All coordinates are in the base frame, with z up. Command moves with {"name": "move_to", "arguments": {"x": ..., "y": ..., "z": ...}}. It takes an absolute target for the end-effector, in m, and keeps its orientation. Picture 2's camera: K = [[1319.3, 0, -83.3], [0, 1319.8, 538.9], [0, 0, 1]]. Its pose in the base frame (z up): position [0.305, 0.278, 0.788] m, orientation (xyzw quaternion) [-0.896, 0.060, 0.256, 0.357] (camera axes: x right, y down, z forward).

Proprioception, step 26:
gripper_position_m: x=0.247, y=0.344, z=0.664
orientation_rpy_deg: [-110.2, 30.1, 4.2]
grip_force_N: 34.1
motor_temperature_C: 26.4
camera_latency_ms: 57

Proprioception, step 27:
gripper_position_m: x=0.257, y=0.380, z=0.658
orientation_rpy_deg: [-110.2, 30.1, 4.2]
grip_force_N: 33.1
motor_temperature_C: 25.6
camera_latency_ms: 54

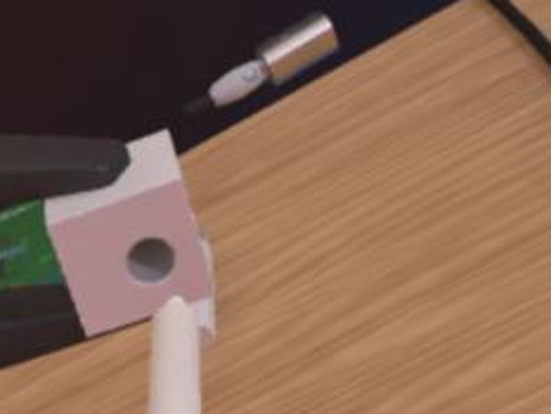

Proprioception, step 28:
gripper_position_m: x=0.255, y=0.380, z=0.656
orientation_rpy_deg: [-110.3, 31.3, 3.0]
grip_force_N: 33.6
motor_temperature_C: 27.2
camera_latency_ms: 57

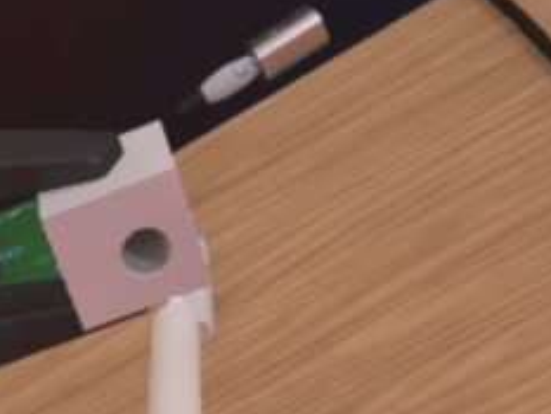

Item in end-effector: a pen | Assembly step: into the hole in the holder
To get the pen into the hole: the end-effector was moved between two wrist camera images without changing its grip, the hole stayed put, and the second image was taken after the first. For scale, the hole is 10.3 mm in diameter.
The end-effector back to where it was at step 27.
{"name": "move_to", "arguments": {"x": 0.257, "y": 0.380, "z": 0.658}}
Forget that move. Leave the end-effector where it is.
{"name": "move_to", "arguments": {"x": 0.255, "y": 0.380, "z": 0.656}}
